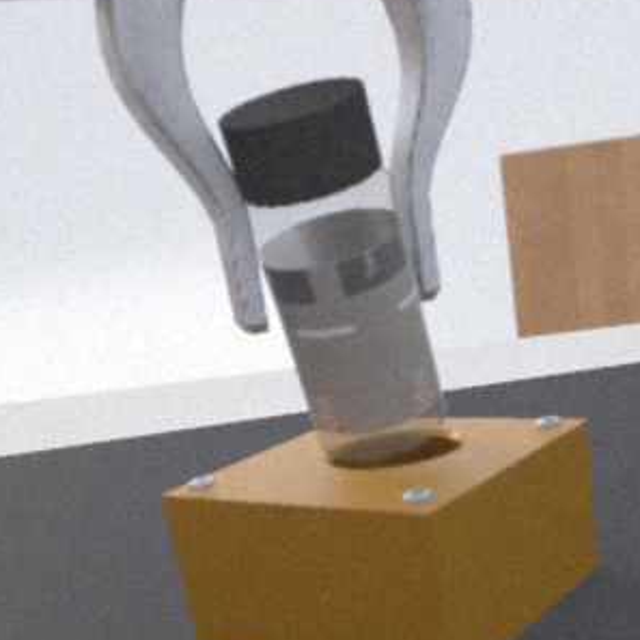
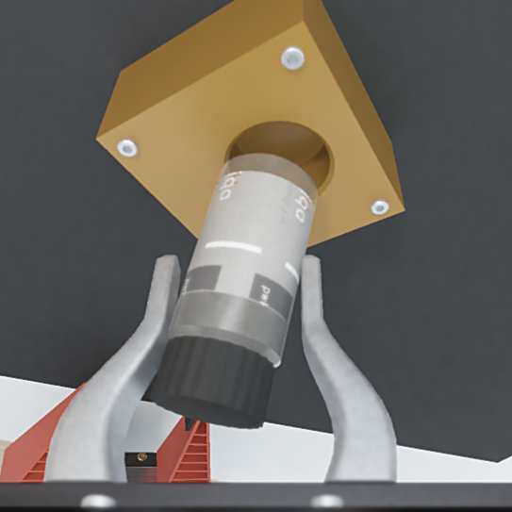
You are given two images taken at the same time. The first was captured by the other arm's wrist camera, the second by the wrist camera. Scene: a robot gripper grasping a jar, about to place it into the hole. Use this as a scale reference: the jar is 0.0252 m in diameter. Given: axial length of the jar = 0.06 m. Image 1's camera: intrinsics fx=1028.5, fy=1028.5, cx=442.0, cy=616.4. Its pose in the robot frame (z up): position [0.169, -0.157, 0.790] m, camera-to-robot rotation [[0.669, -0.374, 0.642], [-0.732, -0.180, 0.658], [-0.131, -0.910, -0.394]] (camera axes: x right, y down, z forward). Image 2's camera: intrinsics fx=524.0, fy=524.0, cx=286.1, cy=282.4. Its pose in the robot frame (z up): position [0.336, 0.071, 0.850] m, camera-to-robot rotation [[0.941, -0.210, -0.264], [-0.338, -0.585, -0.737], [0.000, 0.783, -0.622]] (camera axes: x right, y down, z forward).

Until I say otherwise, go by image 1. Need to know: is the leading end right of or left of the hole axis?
left

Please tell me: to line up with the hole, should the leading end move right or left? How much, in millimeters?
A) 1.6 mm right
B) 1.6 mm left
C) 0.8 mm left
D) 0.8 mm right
A

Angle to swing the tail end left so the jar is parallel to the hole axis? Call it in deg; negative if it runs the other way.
-6

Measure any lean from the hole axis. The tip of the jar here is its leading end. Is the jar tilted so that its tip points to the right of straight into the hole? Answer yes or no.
yes

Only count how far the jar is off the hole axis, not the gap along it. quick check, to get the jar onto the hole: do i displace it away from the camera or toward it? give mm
away from the camera, 1.8 mm

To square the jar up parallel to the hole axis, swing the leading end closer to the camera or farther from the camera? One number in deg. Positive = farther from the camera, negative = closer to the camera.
-16

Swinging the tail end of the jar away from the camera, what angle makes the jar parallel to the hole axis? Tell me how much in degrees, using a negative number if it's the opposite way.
16
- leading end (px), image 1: (384, 432)
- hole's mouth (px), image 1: (395, 448)
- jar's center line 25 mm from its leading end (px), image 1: (350, 310)
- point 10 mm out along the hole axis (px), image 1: (388, 397)
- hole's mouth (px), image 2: (279, 168)
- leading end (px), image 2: (270, 181)
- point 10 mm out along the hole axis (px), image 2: (278, 194)
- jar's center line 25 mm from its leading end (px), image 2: (247, 266)
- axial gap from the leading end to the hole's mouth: 3.9 mm
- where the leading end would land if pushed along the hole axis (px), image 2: (270, 171)
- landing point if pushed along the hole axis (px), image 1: (387, 451)

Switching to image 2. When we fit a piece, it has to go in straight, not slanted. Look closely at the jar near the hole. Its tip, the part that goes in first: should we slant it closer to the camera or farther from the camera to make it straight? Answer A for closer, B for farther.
B

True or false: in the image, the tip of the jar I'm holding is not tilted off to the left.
True

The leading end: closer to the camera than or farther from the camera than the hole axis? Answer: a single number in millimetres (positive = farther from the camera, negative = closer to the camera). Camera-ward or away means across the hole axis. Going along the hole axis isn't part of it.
1.1
